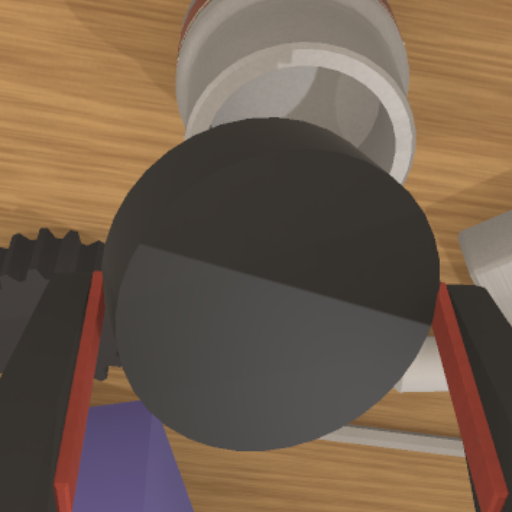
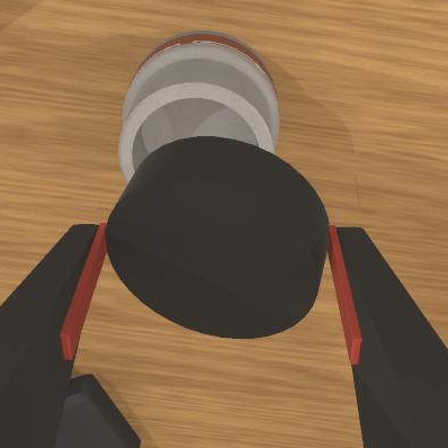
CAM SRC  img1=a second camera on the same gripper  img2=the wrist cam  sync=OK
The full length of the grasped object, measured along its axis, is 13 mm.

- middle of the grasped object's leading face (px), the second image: (226, 221)

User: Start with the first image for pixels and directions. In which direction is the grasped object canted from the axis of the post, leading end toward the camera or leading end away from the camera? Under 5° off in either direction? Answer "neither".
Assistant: away
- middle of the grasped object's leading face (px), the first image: (255, 267)
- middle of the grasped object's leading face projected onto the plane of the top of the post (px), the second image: (229, 159)
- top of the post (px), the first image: (300, 154)

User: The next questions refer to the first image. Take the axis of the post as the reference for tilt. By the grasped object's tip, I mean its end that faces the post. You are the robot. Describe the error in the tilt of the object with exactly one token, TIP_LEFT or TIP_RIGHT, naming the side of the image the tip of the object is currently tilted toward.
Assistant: TIP_LEFT

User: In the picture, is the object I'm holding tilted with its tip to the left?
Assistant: Yes
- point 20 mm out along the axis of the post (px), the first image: (308, 226)
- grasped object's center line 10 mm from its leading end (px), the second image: (213, 255)
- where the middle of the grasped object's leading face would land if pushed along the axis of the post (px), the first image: (250, 153)

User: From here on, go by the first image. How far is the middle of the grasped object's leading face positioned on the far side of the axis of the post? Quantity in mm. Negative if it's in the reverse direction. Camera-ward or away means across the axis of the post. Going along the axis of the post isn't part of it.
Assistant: -1.0
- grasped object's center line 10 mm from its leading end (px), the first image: (277, 301)
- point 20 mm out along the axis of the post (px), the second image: (190, 198)
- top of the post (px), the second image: (195, 159)

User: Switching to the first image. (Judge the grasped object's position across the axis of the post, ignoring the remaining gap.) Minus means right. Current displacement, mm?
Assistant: 8.0 mm

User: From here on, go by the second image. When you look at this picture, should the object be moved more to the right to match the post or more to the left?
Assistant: left

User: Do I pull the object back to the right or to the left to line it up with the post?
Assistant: left
